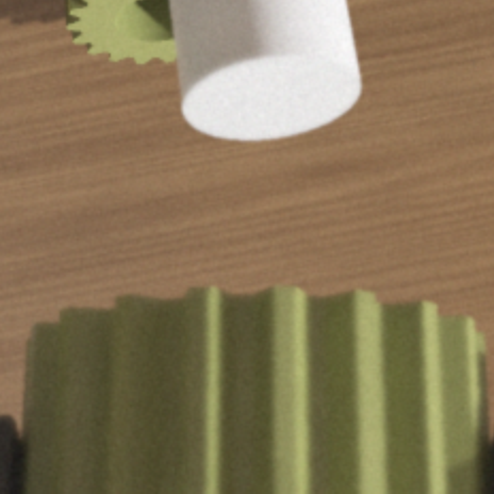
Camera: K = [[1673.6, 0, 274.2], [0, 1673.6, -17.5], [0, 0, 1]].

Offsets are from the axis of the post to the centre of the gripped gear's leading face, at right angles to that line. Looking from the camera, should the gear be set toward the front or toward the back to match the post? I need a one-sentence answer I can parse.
It should be set toward the front.
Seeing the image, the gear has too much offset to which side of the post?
The left
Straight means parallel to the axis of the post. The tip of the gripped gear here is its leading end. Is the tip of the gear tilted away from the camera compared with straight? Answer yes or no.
no
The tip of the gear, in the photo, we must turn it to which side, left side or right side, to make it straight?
left
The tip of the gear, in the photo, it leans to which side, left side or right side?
right
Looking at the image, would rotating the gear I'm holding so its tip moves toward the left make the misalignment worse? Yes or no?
No
